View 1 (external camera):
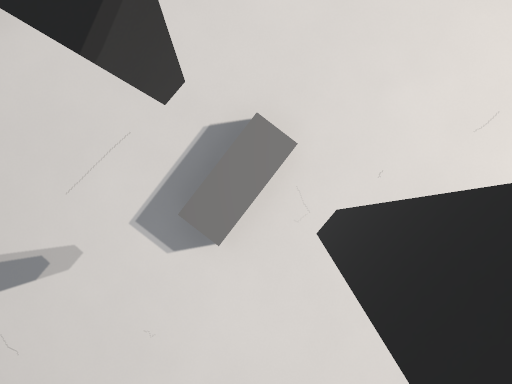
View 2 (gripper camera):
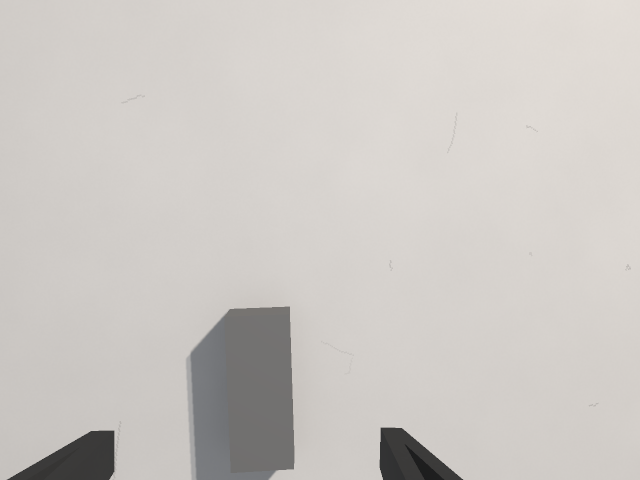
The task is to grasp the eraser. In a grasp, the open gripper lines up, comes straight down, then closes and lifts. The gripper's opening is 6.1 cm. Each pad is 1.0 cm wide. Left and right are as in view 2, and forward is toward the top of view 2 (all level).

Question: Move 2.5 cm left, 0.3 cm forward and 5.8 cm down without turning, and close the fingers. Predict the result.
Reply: A finger hits the eraser on the way in.

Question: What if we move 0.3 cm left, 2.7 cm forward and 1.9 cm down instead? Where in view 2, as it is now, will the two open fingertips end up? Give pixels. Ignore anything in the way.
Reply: (129, 313) and (355, 314)

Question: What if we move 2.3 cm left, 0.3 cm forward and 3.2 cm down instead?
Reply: (81, 382) and (284, 381)

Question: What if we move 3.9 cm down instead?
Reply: (167, 382) and (356, 381)

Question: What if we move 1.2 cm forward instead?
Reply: (113, 401) and (380, 399)
